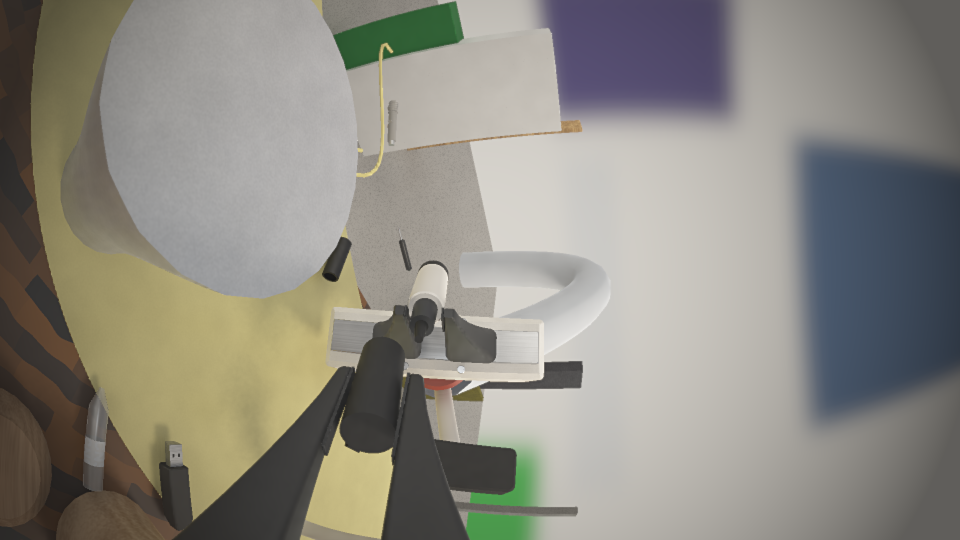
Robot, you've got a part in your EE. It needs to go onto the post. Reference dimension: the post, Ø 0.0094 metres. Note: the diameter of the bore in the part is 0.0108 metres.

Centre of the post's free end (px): (418, 339)
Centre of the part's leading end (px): (383, 355)
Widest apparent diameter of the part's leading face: 44 px
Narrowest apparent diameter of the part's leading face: 36 px
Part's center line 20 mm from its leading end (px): (375, 392)
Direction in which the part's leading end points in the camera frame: [-0.12, -0.32, 0.94]
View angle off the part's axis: 33°
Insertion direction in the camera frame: [-0.04, -0.32, 0.95]
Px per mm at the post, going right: 3.1
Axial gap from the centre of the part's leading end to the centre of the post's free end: 0.001 m
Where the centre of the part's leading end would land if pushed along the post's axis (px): (383, 354)
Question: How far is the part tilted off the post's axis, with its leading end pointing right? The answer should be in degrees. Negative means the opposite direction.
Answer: -4
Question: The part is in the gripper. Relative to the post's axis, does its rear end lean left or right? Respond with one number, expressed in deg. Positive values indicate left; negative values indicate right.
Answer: -4
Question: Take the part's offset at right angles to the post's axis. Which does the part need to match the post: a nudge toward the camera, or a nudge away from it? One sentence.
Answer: It needs a nudge toward the camera.
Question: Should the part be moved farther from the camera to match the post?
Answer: No
